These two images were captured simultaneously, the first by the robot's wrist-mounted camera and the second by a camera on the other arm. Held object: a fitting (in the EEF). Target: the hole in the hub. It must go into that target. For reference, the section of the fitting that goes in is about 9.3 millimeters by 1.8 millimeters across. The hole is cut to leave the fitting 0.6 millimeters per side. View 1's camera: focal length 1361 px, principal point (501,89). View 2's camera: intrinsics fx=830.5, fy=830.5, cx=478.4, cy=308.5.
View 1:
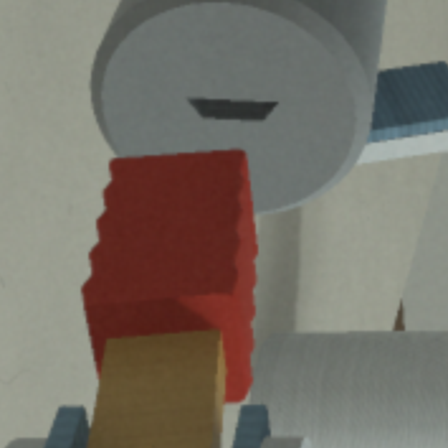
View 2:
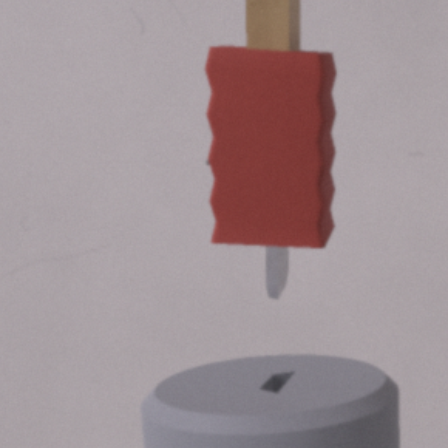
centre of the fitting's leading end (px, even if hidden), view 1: (190,168)
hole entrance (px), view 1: (232,110)
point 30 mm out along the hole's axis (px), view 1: (186,270)
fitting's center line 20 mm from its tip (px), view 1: (177,274)
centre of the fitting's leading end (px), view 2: (277,292)
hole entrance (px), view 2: (276,381)
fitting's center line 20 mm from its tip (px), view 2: (275,148)
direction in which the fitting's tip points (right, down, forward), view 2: [-0.06, 0.95, 0.30]
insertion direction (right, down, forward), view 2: [0.00, 0.98, 0.18]
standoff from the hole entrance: 12 mm
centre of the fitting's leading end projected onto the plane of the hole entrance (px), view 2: (280,376)
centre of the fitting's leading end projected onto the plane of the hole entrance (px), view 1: (208,109)
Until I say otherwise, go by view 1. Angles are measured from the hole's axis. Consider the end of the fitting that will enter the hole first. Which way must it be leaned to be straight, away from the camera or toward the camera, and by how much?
Toward the camera, 5°
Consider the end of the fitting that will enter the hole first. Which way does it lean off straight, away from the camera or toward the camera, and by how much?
Away from the camera, 5°
